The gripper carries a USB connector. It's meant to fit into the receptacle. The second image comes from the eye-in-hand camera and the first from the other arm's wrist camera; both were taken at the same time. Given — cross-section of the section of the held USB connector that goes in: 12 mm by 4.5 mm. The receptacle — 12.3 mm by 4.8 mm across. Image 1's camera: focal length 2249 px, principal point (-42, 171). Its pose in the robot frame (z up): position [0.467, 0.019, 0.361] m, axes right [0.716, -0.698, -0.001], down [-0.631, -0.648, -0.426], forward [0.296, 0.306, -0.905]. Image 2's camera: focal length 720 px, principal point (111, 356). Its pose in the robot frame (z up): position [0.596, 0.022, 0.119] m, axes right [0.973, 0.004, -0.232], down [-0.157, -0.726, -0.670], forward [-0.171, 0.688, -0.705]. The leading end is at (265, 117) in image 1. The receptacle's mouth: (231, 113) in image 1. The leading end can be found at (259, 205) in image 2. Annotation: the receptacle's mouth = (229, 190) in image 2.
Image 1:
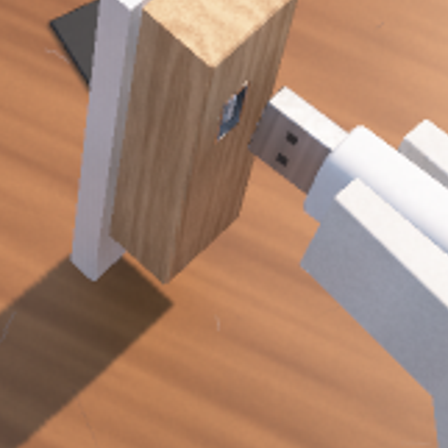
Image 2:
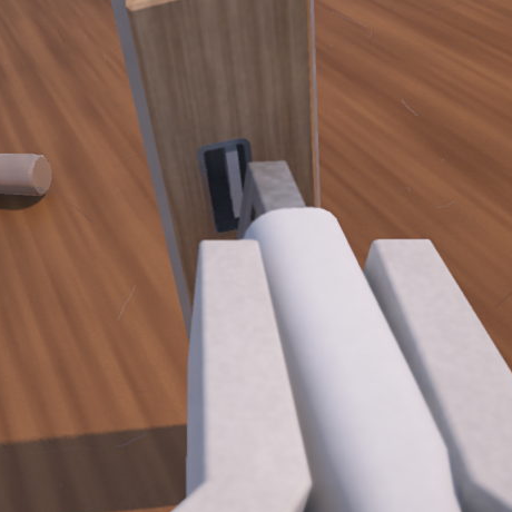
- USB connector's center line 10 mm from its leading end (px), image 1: (319, 158)
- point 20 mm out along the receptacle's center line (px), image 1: (334, 202)
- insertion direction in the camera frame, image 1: [-0.70, -0.65, 0.31]
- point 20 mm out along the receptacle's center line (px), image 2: (250, 299)
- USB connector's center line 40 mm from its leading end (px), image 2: (362, 488)
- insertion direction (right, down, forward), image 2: [0.00, -0.73, 0.69]
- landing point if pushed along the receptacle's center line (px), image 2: (254, 187)
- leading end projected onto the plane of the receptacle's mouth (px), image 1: (246, 100)
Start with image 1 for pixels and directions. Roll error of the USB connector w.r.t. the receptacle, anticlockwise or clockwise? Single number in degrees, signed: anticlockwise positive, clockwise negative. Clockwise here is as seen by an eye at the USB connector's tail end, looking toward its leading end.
-13
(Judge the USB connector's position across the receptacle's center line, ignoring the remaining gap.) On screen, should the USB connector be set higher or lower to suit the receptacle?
lower
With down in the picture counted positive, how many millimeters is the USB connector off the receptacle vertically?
-3 mm
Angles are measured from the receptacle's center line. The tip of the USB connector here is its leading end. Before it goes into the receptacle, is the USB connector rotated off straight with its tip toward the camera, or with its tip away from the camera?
It's rotated with its tip toward the camera.
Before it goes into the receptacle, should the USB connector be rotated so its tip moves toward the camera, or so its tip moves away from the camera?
It should be rotated so its tip moves away from the camera.
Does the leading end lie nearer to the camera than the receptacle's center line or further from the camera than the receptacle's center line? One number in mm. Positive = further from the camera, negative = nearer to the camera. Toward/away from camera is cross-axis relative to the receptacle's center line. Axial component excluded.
2
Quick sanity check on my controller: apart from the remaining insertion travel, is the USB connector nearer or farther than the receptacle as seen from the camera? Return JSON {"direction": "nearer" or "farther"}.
{"direction": "farther"}
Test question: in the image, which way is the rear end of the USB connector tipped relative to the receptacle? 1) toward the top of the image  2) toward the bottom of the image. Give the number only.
1
